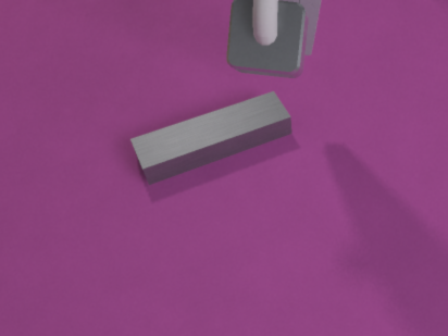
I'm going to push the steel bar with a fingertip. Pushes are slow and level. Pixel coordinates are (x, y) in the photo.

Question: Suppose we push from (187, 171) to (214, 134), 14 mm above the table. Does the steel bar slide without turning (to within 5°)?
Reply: No.
